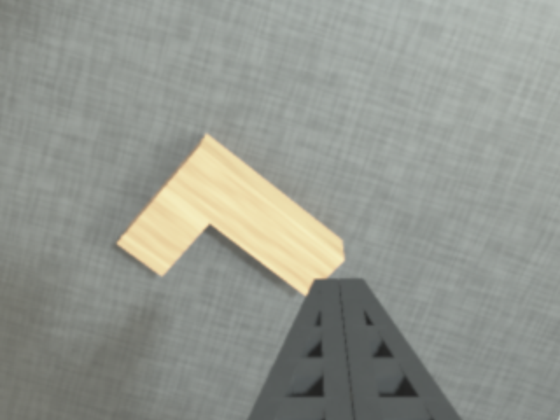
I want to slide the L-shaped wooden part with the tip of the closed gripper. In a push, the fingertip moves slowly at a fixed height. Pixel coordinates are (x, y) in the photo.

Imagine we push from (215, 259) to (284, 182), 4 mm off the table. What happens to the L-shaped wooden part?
It slides, and turns counterclockwise by about 40° (seen from above).
